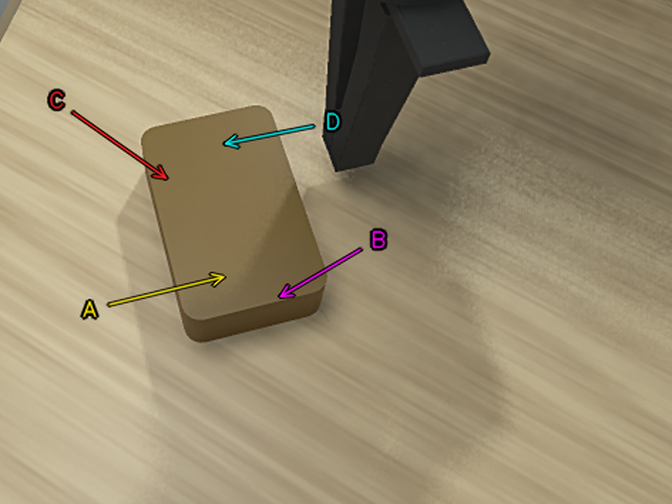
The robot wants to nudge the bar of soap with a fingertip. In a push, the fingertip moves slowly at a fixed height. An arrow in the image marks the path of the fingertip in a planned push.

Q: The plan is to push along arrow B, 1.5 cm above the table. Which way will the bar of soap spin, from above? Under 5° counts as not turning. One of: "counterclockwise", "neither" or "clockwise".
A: clockwise
